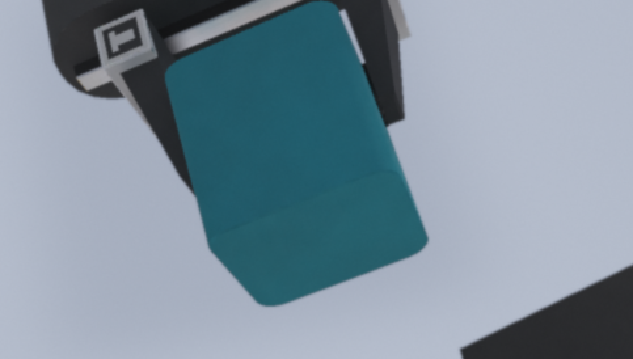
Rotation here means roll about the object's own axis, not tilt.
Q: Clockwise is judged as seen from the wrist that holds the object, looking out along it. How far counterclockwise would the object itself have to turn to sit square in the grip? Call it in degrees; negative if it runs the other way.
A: 1
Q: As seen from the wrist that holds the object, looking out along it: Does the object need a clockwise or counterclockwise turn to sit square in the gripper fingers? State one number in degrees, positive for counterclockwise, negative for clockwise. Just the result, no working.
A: 1
